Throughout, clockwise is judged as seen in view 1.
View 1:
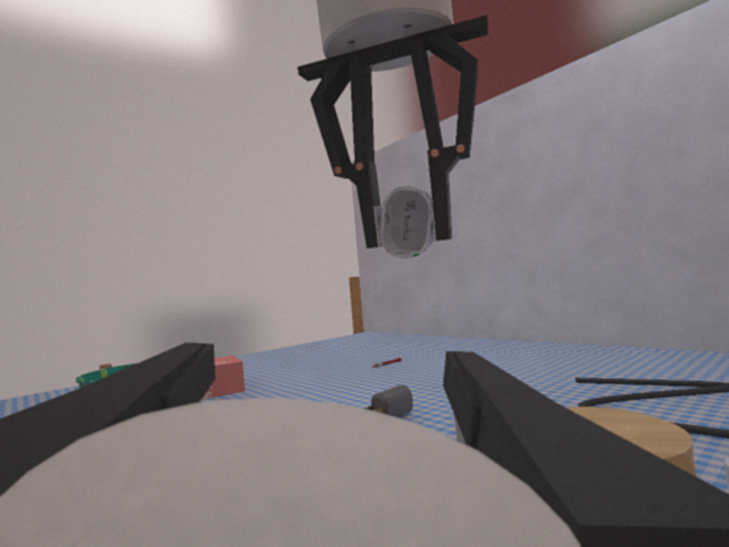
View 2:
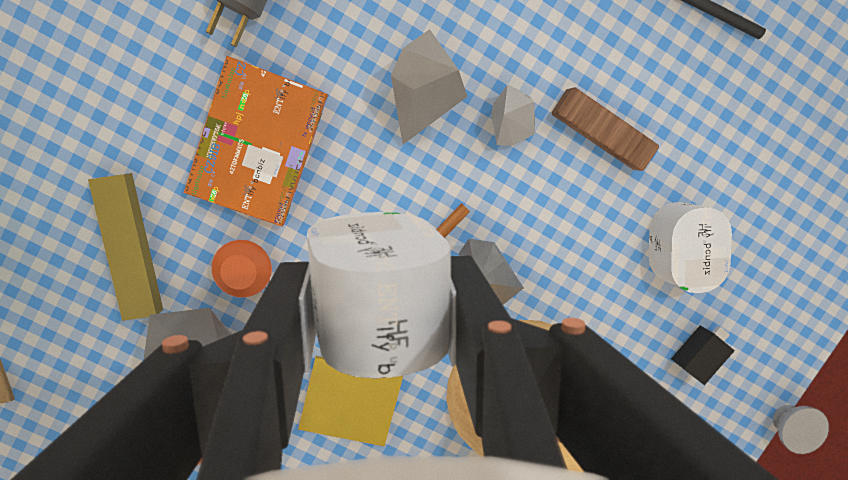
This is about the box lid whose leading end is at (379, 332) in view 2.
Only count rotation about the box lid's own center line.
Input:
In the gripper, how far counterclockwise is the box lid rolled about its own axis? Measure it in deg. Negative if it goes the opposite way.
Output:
-11
